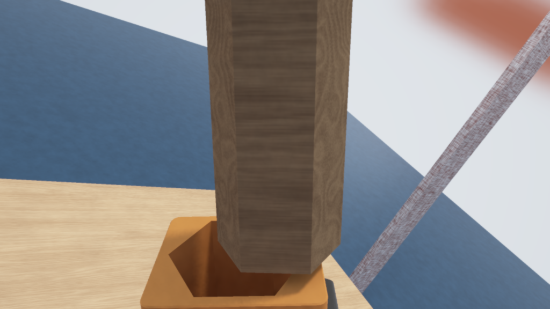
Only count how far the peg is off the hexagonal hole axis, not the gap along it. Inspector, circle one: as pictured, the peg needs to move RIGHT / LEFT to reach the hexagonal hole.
Left
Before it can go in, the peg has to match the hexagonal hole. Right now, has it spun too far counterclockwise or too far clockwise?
clockwise
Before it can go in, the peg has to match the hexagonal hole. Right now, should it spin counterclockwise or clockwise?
counterclockwise
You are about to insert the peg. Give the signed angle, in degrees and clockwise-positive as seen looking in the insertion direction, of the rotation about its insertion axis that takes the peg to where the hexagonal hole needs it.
-4°
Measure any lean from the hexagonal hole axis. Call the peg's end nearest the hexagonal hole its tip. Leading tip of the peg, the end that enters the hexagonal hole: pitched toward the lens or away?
Toward the lens
